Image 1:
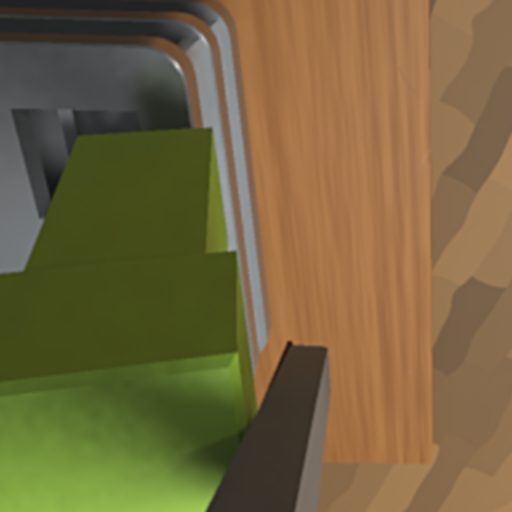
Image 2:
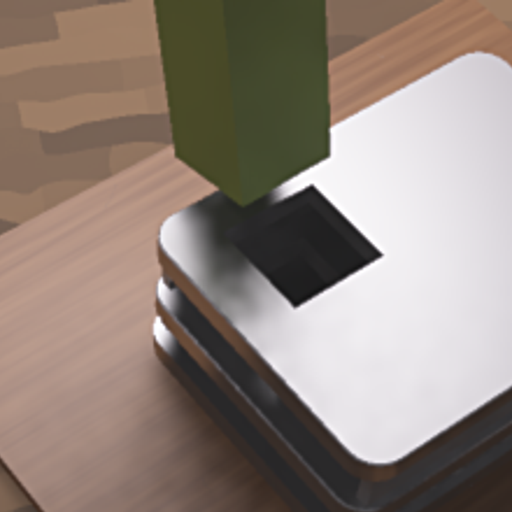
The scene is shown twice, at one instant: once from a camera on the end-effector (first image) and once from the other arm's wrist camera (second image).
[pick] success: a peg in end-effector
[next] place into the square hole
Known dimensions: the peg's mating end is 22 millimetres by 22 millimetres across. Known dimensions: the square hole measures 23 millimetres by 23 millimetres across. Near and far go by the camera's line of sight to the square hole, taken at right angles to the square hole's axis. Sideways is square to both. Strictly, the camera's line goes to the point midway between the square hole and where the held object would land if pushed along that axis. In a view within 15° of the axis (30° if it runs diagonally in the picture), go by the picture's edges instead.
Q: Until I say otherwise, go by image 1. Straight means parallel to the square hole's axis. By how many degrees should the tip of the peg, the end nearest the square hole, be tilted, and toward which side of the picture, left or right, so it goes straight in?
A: 10° to the right
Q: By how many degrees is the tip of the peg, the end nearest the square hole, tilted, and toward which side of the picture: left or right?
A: 10° to the left
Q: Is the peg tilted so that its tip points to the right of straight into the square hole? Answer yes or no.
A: no
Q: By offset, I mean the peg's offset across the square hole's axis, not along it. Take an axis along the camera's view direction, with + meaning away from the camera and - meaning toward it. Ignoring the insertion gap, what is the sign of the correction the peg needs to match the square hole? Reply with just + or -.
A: +
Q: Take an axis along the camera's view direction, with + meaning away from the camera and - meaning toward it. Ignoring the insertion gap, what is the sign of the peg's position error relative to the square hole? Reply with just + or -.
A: -
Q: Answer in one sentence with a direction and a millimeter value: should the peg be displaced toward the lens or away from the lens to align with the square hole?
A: It should be displaced 12 mm away from the lens.
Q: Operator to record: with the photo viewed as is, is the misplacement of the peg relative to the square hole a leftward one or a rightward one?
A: Rightward
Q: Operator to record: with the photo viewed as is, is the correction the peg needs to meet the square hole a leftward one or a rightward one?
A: Leftward
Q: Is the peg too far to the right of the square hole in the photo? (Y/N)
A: Y
